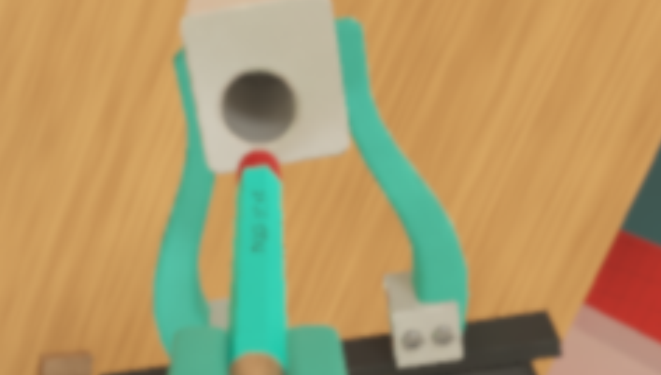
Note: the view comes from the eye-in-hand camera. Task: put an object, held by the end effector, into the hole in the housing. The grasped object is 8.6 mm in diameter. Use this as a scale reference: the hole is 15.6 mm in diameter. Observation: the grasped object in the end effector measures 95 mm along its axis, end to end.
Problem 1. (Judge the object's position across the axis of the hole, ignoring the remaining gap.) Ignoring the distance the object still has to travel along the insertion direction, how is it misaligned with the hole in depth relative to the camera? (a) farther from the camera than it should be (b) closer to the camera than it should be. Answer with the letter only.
a
